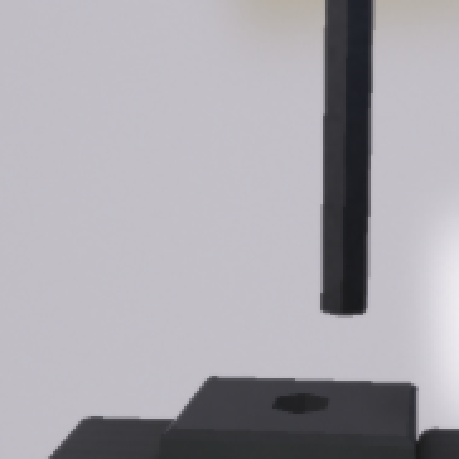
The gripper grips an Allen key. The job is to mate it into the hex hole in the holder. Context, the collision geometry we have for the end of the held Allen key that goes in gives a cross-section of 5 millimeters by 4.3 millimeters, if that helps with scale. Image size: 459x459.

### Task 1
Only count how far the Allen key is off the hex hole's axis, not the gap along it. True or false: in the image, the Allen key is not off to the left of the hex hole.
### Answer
True

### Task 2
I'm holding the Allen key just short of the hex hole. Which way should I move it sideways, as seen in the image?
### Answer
Left.

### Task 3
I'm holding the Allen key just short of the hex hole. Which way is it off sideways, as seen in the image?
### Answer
Right.

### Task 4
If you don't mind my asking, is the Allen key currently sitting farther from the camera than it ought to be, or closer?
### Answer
farther
